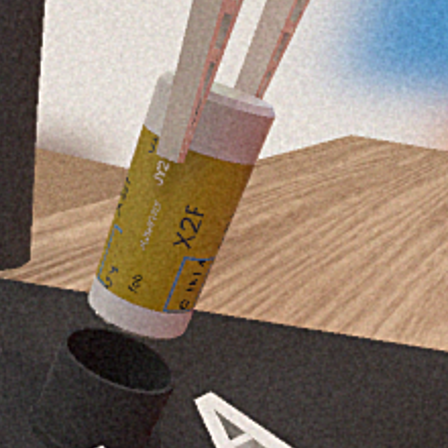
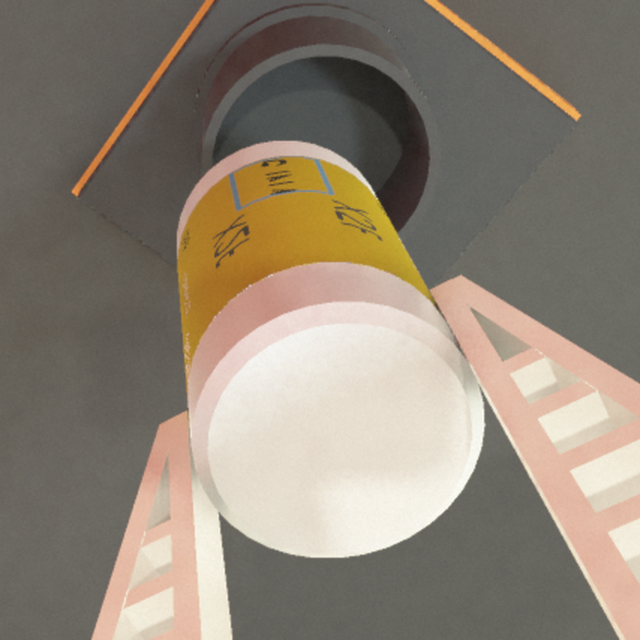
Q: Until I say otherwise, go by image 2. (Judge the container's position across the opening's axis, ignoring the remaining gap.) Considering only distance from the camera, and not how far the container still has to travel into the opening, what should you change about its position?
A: Move it closer to the camera

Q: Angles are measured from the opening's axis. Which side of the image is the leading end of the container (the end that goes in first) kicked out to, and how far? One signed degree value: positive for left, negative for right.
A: 3.2°

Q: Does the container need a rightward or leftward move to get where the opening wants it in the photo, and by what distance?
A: Rightward, 9.9 mm

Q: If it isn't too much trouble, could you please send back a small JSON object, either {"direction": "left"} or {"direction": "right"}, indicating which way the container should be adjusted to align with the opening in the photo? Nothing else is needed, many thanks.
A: {"direction": "right"}
